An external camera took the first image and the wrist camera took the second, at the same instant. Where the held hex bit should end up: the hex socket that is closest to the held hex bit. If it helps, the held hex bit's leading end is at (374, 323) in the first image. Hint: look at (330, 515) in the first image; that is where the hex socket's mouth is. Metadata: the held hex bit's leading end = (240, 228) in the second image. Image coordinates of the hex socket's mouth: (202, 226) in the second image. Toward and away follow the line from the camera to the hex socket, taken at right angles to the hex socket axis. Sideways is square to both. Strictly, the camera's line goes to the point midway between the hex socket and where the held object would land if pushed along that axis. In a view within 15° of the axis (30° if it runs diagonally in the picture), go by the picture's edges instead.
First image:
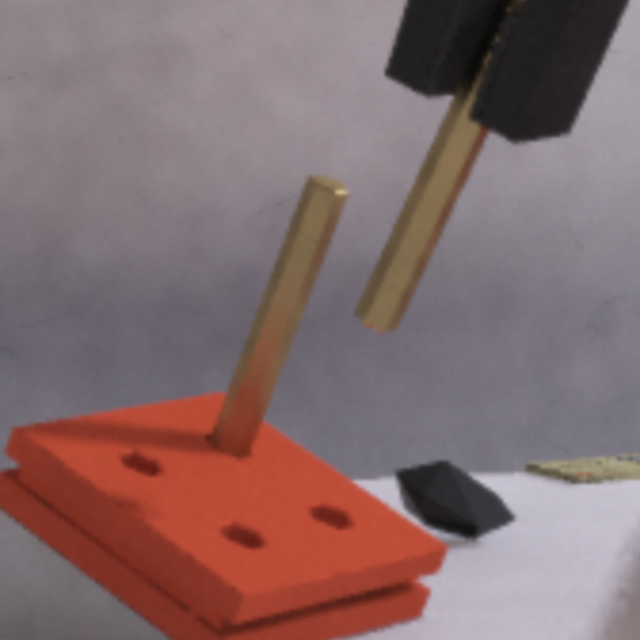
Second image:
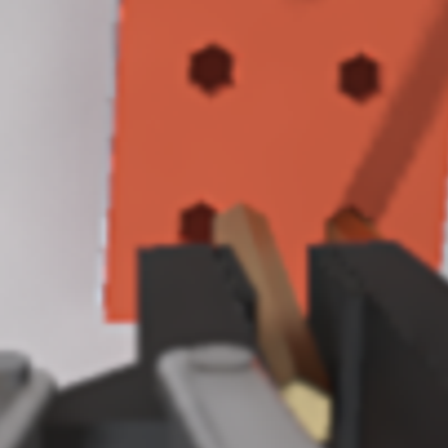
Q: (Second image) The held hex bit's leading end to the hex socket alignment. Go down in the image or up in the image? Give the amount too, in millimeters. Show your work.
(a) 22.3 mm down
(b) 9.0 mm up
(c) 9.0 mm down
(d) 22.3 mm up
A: Leading end at (240, 228), hex socket at (202, 226)
Gap along the axis ≈ 41.9 mm
Pushed straight in, it lands at (210, 174)
Its miss has a component of 51.9 px up in the image
Scale that way ≈ 5.78 px/mm
Offset = 51.9 / 5.78 = 9.0 mm
So: c
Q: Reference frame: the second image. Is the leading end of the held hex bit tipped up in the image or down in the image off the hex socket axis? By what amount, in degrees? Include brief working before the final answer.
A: Leading end at (240, 228)
50 mm back along its center line: (276, 353)
If it were straight, that would be at (298, 334)
The difference has a component of 18.9 px down in the image
At about 9.22 px/mm, that's 18.9 / 9.22 = 2.0 mm
Its back end leans asin(2.0 / 50) = 2° that way, so its leading end points up in the image
So: up, 2°
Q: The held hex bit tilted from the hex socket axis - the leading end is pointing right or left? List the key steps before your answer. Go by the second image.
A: Leading end at (240, 228)
50 mm back along its center line: (276, 353)
If it were straight, that would be at (298, 334)
The difference has a component of 21.2 px left
At about 9.56 px/mm, that's 21.2 / 9.56 = 2.2 mm
Its back end leans asin(2.2 / 50) = 3° that way, so its leading end points right
So: right
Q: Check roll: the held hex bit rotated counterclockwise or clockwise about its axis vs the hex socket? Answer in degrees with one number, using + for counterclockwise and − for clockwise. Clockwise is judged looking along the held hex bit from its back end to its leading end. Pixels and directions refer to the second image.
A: 4
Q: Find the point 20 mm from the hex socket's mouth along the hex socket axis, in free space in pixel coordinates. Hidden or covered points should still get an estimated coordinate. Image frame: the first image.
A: (366, 423)
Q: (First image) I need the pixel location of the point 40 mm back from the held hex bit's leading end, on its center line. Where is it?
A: (463, 131)
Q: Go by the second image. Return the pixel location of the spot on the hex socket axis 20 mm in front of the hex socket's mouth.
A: (213, 254)
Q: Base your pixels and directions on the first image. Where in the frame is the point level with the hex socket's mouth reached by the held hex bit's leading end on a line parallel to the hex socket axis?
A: (298, 519)
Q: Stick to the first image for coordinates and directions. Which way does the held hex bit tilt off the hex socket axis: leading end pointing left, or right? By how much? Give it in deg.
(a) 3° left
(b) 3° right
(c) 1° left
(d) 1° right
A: a
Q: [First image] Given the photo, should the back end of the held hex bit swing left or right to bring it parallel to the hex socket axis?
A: left
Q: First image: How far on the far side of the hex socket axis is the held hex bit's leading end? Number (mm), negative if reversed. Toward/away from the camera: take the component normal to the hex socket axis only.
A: -7.5
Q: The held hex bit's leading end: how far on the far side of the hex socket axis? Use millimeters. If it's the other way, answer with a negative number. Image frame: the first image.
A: -7.5
